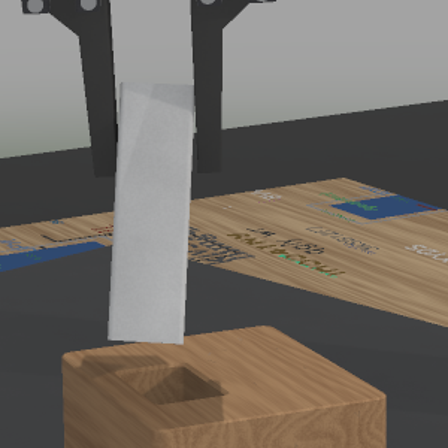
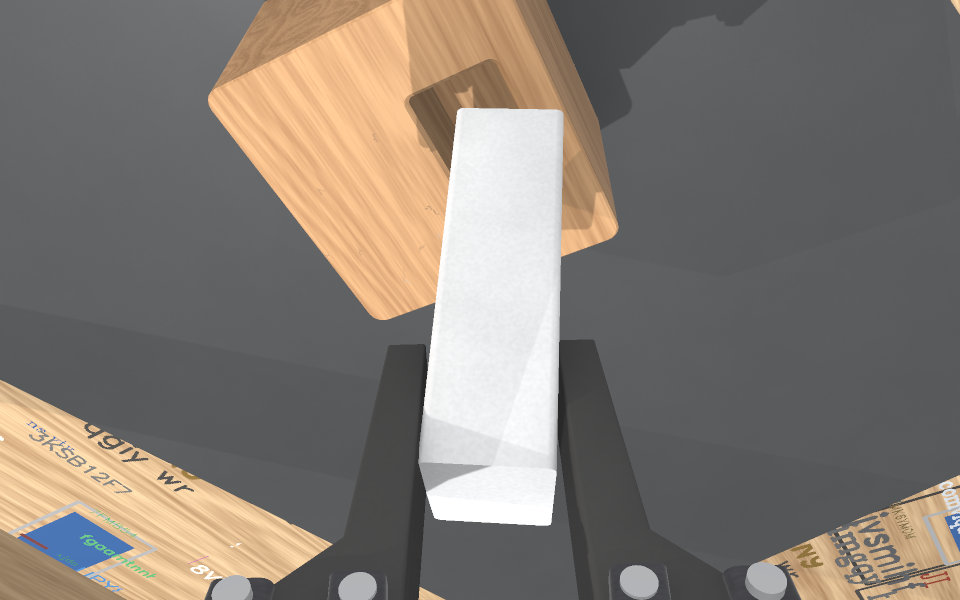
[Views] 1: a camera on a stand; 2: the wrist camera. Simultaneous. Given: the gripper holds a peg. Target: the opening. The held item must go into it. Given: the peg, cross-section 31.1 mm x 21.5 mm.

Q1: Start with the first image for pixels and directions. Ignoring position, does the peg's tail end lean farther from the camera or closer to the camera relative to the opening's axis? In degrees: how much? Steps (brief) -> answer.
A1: If it were straight, the peg would be seen about 72° from end-on
It's seen about 90° from end-on
Its tail end leans 90 - 72 = 18° farther from the camera, so its tip points closer to the camera
Answer: Farther, 18 deg

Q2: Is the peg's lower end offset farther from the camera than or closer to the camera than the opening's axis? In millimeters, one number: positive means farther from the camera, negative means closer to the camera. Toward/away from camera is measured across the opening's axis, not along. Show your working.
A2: The first image: tip at (146, 342), opening at (170, 382)
The second image: tip at (510, 160), opening at (480, 138)
Let g be the gap along the axis, d the offset away from the first image's camera, and s the offset to the right in the first image
s ≈ -6.9 mm
In the first image it looks 11.8 mm out along the axis: 0.95 g + 0.32 d = 11.8
In the second image it looks 4.4 mm out along the axis: 0.5 g + 0.87 d + 0.08 s = 4.4
Solving: g = 13.0 mm, d = -1.8 mm
Answer: -1.8

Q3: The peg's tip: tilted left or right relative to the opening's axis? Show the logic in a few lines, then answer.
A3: Tip at (146, 342)
50 mm back along its center line: (154, 171)
If it were straight, that would be at (143, 174)
The difference has a component of 11.5 px right
At about 3.46 px/mm, that's 11.5 / 3.46 = 3.3 mm
Its tail end leans asin(3.3 / 50) = 4° that way, so its tip points left
Answer: Left

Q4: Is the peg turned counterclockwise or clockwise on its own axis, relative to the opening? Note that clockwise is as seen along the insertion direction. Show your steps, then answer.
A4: Across its tip, its midline runs from (109, 340) to (183, 344)
Matched to the opening, that would run from (112, 340) to (180, 344)
So it's rolled about 24° clockwise
Answer: Clockwise

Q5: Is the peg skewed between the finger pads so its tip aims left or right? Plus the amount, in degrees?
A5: Left, 5 deg
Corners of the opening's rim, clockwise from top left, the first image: (116, 372), (183, 362), (227, 393), (157, 404)
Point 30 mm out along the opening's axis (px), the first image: (169, 284)
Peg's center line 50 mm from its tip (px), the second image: (497, 368)
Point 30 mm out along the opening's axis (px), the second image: (477, 213)
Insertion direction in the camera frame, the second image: [0.02, -0.66, 0.75]
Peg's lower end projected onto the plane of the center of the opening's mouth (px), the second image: (510, 130)
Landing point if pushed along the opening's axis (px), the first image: (147, 384)
